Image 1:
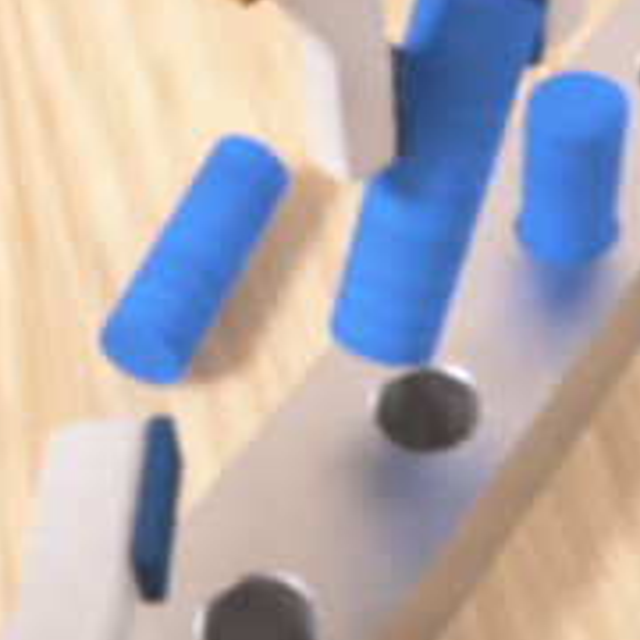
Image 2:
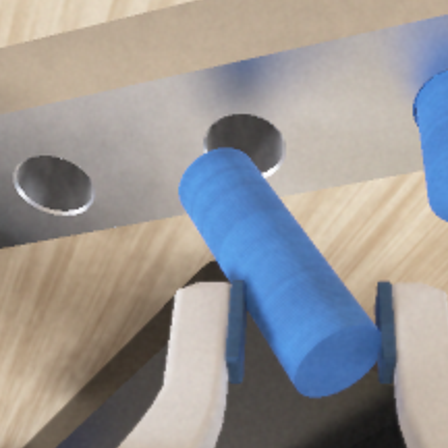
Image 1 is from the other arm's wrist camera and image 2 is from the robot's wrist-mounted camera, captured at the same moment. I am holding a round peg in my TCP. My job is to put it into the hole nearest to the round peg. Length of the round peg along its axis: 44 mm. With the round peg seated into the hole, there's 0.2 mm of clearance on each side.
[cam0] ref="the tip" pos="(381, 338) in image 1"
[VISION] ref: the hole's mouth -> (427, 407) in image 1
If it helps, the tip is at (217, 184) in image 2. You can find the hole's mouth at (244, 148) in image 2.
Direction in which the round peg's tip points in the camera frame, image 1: [-0.27, 0.78, 0.56]
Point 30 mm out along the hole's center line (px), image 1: (420, 248)
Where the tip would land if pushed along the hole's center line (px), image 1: (387, 406)
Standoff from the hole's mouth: 14.0 mm
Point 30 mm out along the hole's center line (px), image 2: (235, 269)
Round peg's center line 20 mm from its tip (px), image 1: (424, 192)
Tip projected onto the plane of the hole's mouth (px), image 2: (223, 131)
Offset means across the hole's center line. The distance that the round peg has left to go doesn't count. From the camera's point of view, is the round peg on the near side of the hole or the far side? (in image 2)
The near side.
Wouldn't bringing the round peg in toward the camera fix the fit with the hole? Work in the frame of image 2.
No
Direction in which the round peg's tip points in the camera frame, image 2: [-0.46, -0.69, 0.56]
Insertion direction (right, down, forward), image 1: [0.03, 0.54, 0.84]
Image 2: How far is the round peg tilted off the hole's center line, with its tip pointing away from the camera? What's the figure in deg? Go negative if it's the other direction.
8
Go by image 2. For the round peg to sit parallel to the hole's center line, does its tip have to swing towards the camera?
Yes
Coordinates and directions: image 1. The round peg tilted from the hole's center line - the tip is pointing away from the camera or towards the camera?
Towards
